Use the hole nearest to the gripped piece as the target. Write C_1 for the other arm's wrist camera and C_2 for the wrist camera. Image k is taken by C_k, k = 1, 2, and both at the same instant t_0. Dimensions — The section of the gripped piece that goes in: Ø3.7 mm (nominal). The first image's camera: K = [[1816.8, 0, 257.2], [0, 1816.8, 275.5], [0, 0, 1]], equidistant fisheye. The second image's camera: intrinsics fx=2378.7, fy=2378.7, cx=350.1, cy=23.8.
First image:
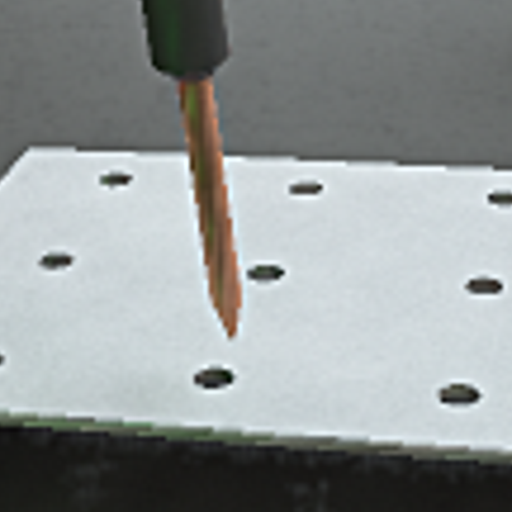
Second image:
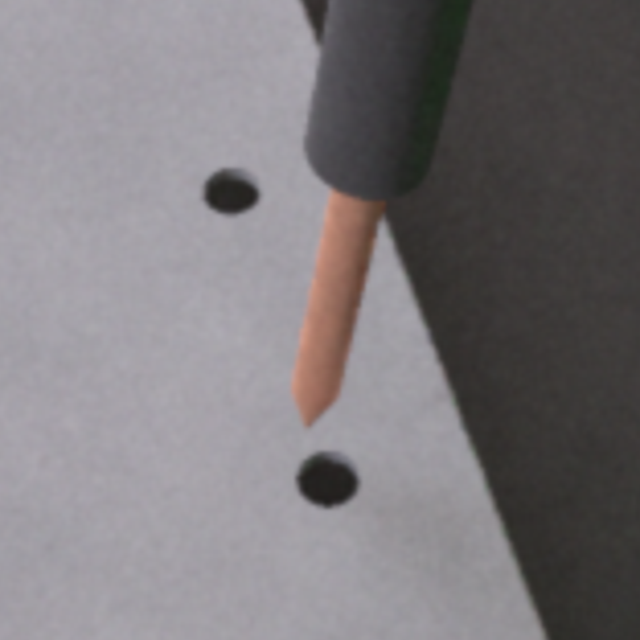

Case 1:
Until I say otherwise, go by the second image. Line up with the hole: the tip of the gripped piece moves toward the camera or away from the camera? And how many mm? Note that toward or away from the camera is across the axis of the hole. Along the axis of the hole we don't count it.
toward, 2.0 mm
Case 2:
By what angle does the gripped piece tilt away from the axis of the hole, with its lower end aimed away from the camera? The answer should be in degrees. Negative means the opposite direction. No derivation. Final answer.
1
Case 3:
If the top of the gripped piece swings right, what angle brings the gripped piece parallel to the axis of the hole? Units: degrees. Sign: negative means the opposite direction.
-8
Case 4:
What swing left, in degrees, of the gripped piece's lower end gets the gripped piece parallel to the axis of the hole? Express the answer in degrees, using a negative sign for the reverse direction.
-8
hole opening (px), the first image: x=213, y=378
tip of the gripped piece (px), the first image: x=232, y=338
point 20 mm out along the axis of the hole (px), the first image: x=205, y=224
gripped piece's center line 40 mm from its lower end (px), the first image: x=186, y=29
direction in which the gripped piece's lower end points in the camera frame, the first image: [0.12, 0.84, 0.52]
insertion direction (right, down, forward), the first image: [0.04, 0.90, 0.43]
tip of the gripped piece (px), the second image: x=307, y=425
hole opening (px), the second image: x=328, y=479
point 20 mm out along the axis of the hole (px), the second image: x=323, y=340
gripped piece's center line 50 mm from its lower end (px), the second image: x=396, y=19
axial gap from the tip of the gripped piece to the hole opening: 4.9 mm
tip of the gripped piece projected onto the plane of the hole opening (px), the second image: x=309, y=457
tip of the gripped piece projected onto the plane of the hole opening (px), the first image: x=234, y=375
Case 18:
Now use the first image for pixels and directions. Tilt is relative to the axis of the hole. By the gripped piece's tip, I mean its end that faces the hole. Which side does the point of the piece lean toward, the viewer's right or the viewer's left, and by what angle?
The viewer's right, 5°
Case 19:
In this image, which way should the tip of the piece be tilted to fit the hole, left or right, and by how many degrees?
Left, 5 degrees
